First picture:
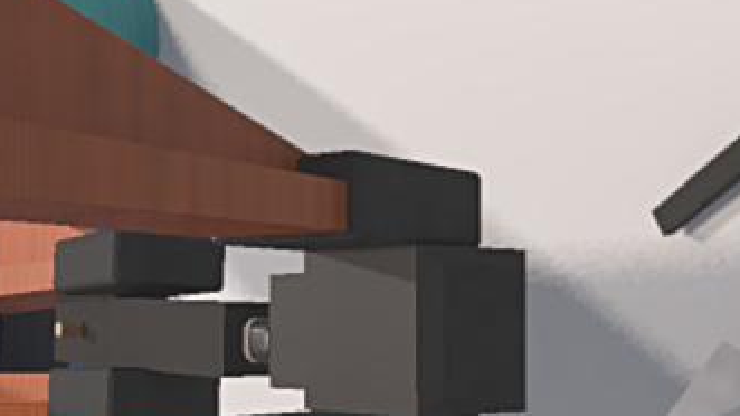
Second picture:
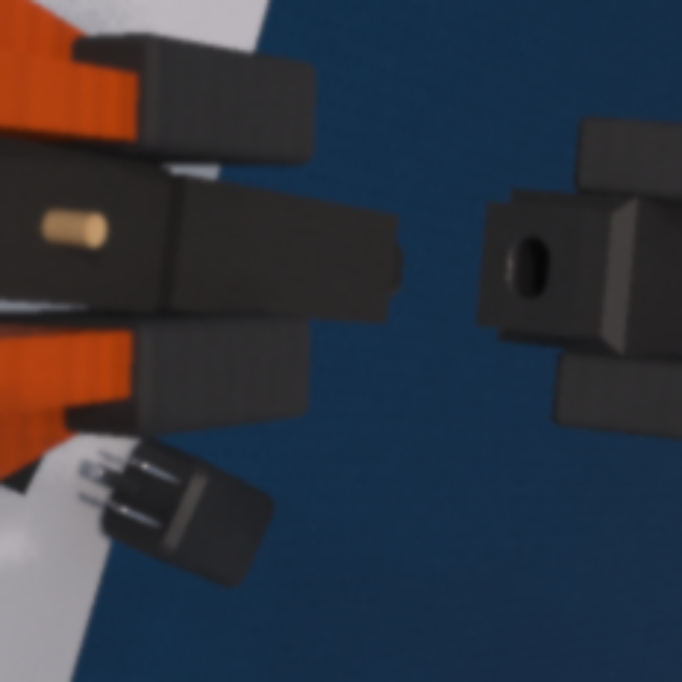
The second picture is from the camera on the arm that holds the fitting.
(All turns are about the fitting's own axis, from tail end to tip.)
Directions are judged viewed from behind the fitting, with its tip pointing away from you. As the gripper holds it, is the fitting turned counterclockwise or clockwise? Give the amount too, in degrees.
3.7 degrees clockwise
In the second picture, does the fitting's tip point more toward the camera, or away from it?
away
